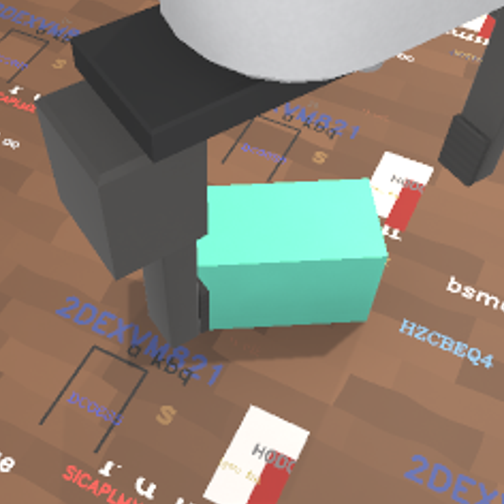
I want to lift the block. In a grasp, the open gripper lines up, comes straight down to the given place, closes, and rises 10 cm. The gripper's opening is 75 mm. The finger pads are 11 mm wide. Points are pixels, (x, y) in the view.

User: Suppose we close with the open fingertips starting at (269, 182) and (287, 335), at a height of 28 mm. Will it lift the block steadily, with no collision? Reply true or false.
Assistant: true
